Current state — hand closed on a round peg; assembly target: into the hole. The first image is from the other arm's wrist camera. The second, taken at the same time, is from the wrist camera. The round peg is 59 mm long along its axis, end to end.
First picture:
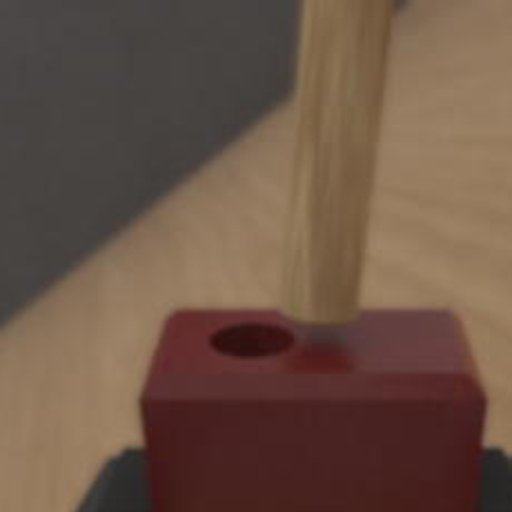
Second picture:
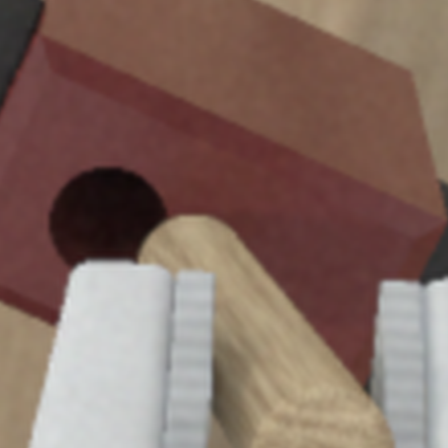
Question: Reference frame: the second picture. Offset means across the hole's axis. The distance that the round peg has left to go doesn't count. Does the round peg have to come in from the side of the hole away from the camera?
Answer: Yes
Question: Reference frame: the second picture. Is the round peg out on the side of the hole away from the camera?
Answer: Yes
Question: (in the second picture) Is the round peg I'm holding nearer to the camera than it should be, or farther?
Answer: It's farther than it should be.
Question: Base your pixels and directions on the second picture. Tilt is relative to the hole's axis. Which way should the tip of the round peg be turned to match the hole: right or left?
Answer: Right
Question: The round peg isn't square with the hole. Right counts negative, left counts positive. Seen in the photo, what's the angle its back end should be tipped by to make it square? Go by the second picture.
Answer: 8°
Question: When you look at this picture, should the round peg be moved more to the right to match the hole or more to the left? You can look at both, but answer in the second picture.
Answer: left
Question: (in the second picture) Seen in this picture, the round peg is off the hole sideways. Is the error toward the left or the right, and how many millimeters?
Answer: Toward the right, 6.8 mm
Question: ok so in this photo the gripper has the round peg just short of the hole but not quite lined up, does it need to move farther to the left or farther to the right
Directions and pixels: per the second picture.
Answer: farther to the left
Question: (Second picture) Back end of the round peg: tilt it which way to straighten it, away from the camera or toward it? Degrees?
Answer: Away from the camera, 7°
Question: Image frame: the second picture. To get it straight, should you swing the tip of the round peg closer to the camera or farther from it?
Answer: closer
